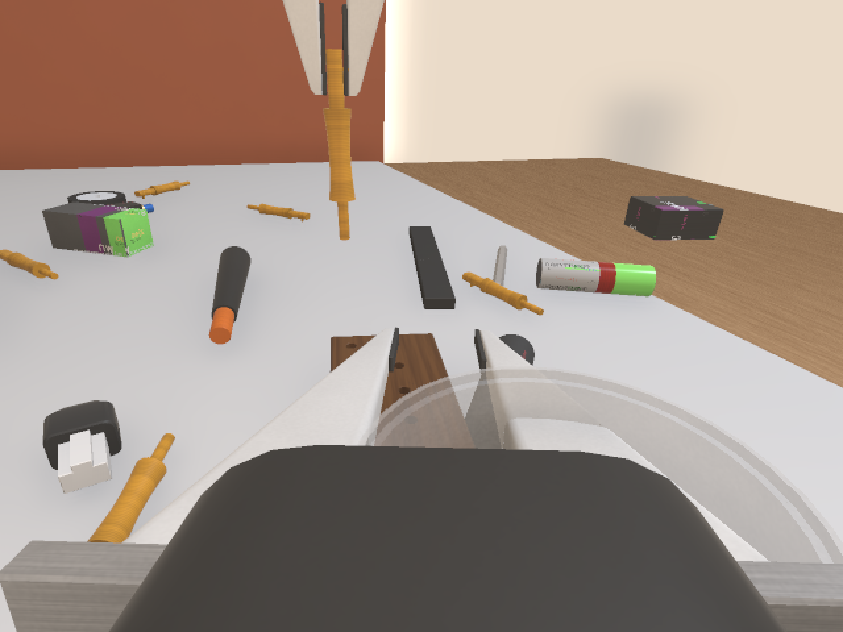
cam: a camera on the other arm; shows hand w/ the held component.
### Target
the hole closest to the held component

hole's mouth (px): (351, 345)
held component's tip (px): (344, 238)
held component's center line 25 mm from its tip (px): (340, 164)
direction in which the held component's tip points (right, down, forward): [-0.01, 0.90, 0.43]
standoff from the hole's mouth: 43.0 mm
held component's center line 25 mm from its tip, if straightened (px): (343, 165)
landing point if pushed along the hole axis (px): (347, 345)
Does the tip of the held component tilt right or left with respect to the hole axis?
right
